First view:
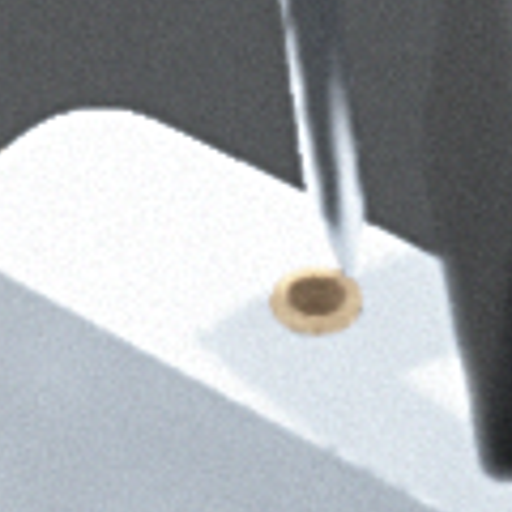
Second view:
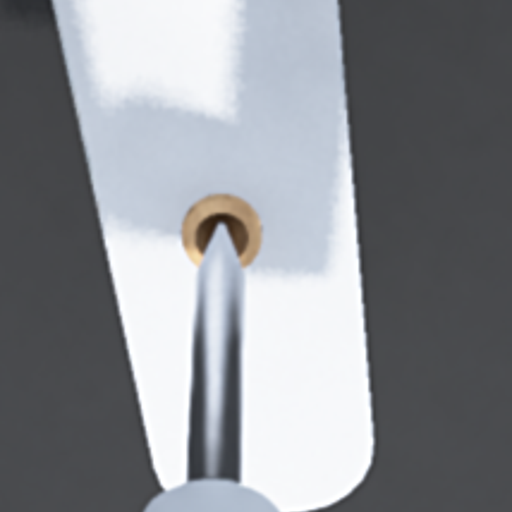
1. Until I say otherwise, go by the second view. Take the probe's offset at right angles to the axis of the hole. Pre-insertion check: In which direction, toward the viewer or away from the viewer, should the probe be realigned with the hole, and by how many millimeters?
Away from the viewer, 4.0 mm

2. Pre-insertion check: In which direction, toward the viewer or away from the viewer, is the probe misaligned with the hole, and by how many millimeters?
Toward the viewer, 4.0 mm

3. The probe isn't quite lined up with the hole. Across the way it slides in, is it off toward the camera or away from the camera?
toward

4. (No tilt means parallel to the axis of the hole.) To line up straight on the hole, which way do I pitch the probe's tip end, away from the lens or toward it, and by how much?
Away from the lens, 12°

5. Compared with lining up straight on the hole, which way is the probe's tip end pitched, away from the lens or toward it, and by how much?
Toward the lens, 12°

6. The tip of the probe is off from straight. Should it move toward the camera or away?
away
